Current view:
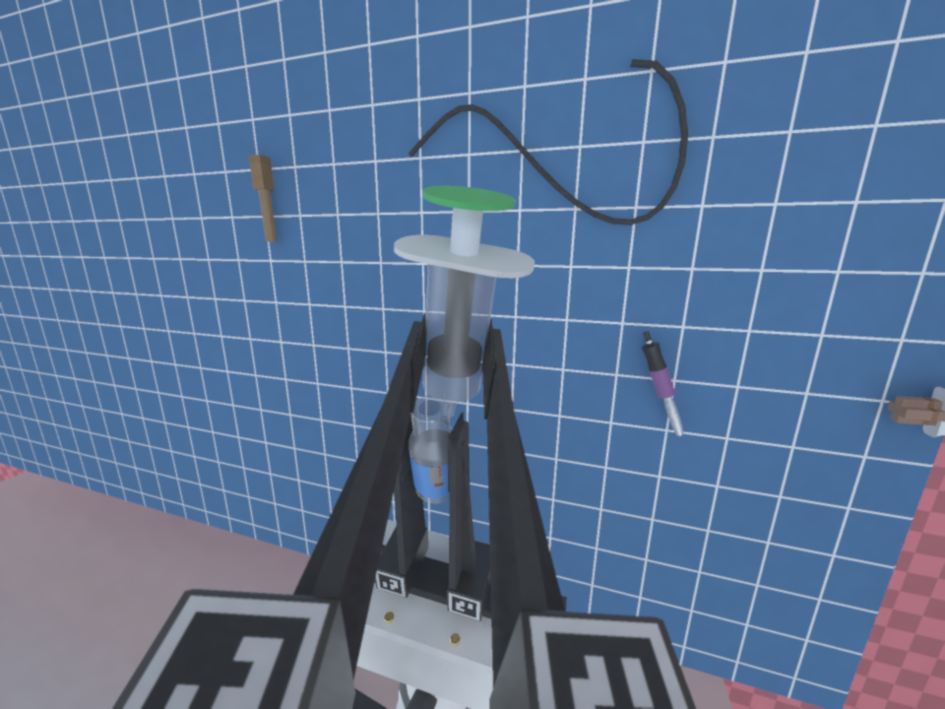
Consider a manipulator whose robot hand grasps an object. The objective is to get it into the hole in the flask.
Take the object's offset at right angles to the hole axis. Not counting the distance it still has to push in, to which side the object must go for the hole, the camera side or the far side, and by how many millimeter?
To the far side, 7.0 mm.
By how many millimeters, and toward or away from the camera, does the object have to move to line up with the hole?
7.0 mm away from the camera.
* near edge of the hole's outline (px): x=430, y=415
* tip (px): x=449, y=413
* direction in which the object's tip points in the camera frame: [-0.10, 0.84, 0.53]
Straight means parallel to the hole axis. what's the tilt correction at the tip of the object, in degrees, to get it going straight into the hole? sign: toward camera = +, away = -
-4°
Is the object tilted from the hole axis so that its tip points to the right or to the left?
left
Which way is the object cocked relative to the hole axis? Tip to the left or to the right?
left
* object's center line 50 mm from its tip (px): x=461, y=284
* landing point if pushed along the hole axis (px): x=449, y=419
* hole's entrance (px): x=429, y=407
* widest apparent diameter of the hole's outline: 23 px
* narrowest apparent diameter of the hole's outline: 16 px
